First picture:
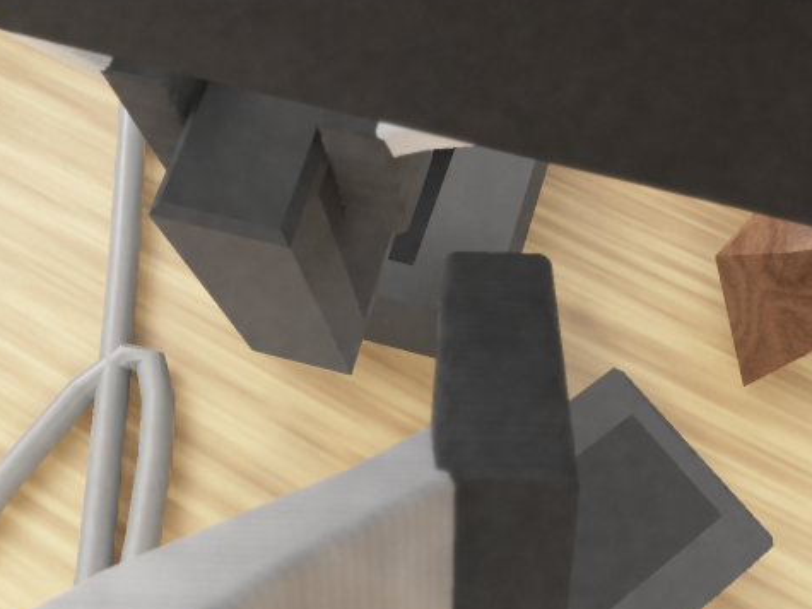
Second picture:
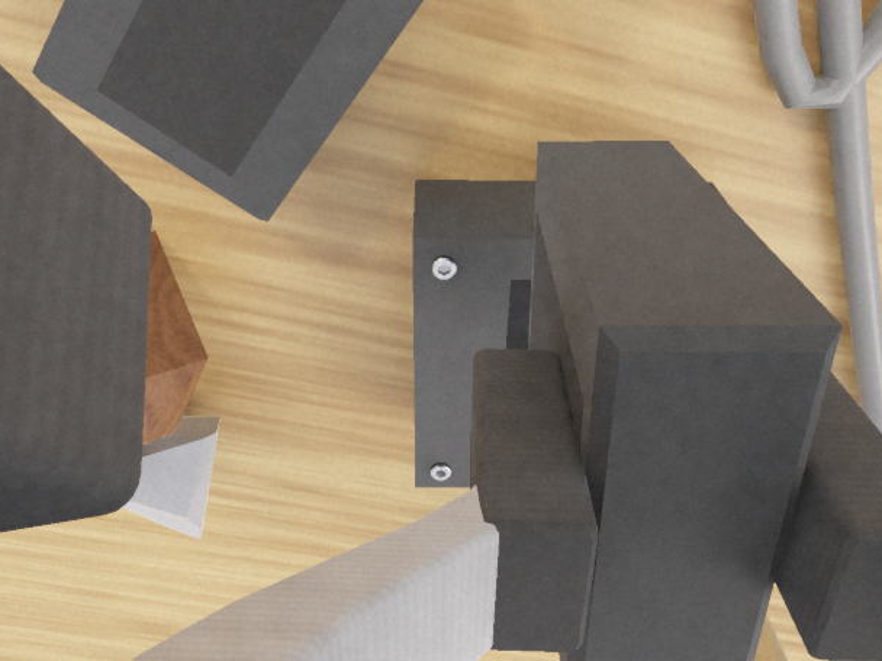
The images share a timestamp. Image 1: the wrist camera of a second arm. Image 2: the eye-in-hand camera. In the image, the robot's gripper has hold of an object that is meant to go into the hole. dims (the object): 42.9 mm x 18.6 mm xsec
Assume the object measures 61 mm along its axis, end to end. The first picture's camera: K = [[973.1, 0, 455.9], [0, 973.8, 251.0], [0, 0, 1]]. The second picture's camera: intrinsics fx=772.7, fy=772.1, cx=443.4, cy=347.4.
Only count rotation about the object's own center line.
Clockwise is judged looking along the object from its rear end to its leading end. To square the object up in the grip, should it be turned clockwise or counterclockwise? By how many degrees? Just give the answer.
Clockwise, 1°
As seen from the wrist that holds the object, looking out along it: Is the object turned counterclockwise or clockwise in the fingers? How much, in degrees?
Counterclockwise, 1°
